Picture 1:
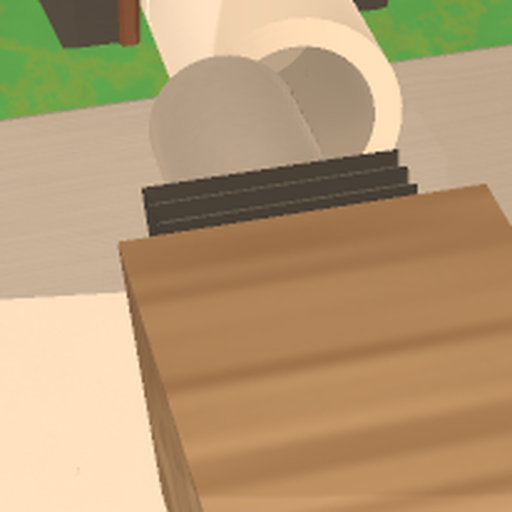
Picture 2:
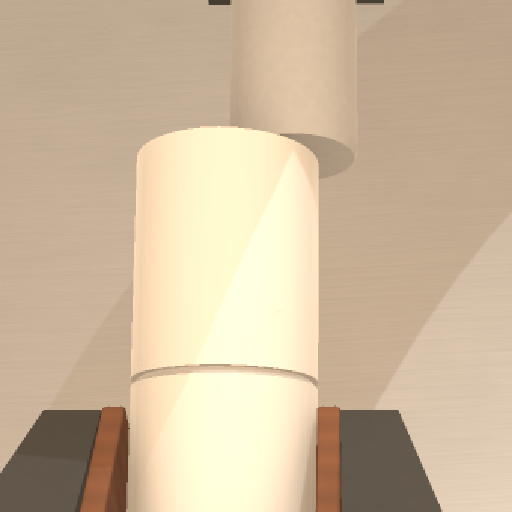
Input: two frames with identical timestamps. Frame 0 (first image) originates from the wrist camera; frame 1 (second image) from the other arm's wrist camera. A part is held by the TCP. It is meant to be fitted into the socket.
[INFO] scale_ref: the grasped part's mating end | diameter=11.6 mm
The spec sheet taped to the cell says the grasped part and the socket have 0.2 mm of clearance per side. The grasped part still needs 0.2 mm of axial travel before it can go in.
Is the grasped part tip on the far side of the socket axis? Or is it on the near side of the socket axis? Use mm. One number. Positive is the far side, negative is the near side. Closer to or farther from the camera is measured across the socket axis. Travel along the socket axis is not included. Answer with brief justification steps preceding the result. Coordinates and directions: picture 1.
Picture 1: tip at [223, 123], socket at [300, 120]
Picture 2: tip at [293, 158], socket at [228, 163]
Let g be the gap along the axis, d the offset away from picture 1's camera, and s the offset to the right in picture 1
s ≈ -5.5 mm
In picture 1 it looks -2.2 mm out along the axis: 0.5 g + 0.87 d + 0.03 s = -2.2
In picture 2 it looks 0.7 mm out along the axis: 0.93 g - 0.36 d + 0.07 s = 0.7
Solving: g = 0.2 mm, d = -2.5 mm
Answer: -2.5
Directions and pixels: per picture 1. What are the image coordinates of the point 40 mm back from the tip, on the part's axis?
[358, 438]
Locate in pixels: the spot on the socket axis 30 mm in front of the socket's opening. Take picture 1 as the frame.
[404, 334]
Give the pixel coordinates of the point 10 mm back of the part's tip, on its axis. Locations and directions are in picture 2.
[293, 55]
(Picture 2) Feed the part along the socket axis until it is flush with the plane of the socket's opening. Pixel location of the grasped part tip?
[293, 160]
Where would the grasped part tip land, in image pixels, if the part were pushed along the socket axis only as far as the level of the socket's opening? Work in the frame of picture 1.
[223, 122]
